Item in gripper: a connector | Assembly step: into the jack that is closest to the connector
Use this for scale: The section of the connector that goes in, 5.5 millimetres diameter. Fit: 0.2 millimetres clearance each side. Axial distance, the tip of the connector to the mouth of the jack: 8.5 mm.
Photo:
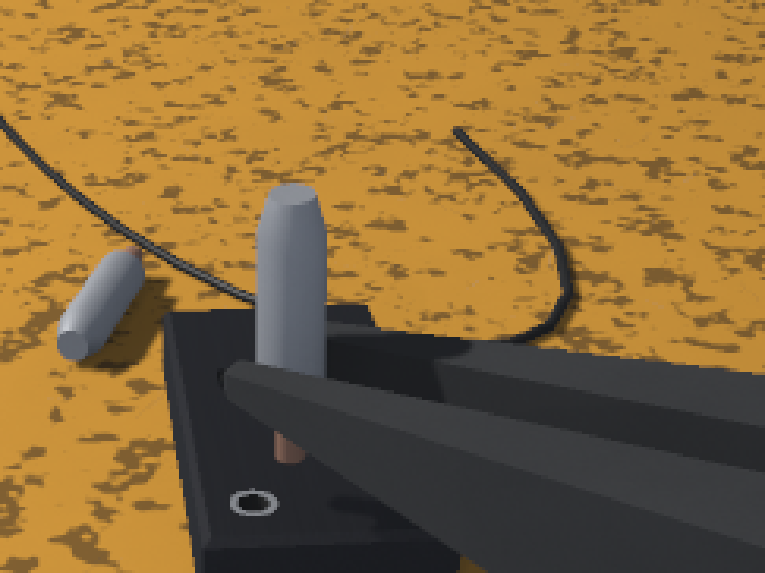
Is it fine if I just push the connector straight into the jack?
No. Tilt the connector's top 2° to the right and 4° further from the camera, pivoting on its bottom. Shift the connector 6.2 mm to the left and 2.1 mm nearer to the camera. Then slide it straight in.
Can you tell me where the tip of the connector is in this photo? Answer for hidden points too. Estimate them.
(290, 458)
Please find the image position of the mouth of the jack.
(253, 503)
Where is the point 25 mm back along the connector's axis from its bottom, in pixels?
(291, 336)
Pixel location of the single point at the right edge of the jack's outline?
(270, 504)
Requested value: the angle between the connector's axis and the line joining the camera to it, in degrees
55
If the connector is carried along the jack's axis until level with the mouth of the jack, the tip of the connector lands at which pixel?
(288, 498)
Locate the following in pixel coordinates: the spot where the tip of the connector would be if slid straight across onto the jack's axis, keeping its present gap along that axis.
(255, 462)
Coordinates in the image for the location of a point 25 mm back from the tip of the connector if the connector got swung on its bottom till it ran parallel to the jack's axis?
(297, 331)
